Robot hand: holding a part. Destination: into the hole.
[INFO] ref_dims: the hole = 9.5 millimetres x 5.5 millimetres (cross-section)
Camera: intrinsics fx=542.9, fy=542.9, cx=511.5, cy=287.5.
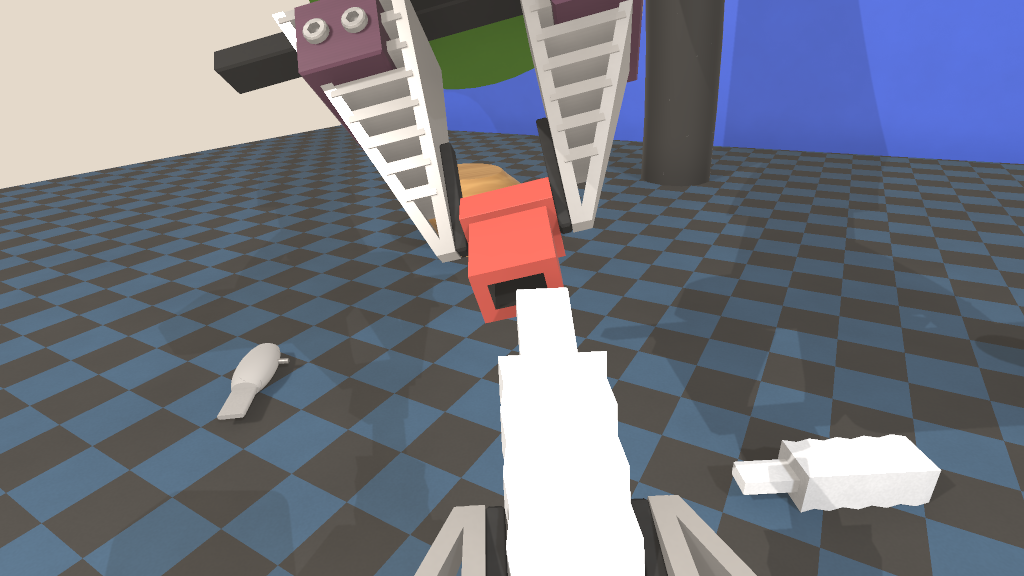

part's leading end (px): [541, 296]
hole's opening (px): [519, 291]
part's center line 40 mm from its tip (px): [571, 562]
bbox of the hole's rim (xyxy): [487, 272, 550, 309]
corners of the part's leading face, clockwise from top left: [517, 289], [566, 287], [564, 303], [517, 305]
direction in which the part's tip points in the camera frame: [-0.05, -0.77, 0.64]
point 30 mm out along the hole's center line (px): [533, 444]
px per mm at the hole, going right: 6.0
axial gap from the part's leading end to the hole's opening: 2 mm
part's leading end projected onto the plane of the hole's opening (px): [540, 289]
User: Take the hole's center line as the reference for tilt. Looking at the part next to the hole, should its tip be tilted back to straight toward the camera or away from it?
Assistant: Its tip should be tilted back away from the camera.
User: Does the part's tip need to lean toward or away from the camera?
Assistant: It needs to lean away from the camera.
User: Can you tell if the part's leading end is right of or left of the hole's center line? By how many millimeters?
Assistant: right, 4 mm
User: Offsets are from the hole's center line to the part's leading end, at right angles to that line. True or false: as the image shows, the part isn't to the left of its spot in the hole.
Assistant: True
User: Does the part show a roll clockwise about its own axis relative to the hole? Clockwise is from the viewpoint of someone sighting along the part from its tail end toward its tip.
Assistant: yes
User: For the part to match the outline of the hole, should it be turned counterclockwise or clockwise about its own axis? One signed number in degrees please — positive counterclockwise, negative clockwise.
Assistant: 13
